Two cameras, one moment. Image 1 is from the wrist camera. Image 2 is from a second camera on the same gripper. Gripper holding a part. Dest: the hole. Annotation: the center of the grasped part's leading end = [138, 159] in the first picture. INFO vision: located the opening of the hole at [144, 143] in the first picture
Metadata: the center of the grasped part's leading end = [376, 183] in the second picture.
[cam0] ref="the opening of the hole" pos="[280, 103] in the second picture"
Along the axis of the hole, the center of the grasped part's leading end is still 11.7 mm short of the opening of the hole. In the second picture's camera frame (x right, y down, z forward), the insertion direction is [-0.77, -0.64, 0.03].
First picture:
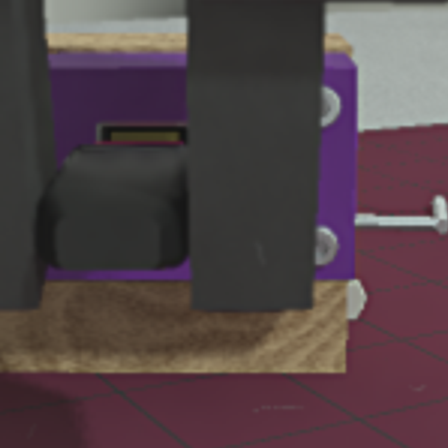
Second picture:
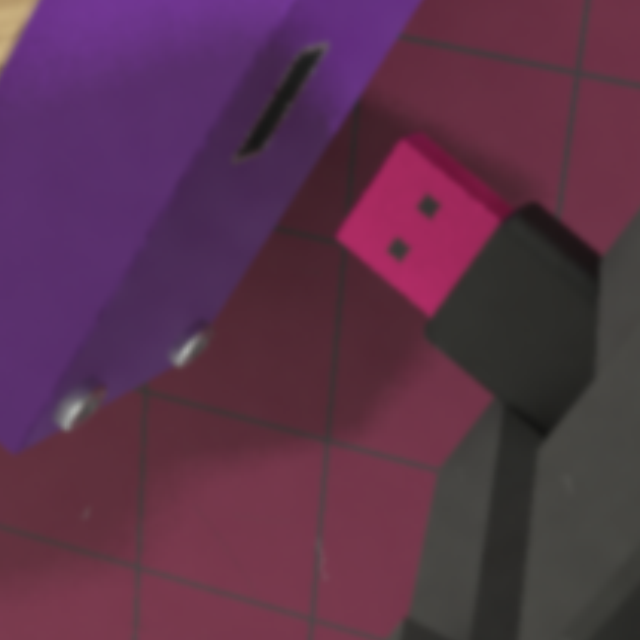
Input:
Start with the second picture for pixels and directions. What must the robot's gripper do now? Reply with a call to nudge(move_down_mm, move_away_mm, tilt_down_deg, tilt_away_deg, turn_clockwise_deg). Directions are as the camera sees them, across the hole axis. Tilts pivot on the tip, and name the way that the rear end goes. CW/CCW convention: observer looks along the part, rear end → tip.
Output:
nudge(0.0, 0.0, 0, 0, 0)
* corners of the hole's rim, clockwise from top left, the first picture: [100, 126], [188, 126], [188, 160], [100, 161]
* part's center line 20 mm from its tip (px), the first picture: [127, 190]
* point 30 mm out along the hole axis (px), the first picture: [128, 188]
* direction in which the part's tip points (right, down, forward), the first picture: [0.00, -0.21, 0.98]
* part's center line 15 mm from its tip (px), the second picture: [500, 286]
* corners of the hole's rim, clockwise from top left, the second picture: [300, 53], [325, 46], [261, 149], [234, 159]
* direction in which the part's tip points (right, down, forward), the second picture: [-0.77, -0.64, 0.03]
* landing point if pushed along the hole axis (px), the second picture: [279, 103]
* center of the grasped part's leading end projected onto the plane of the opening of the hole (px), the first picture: [144, 143]
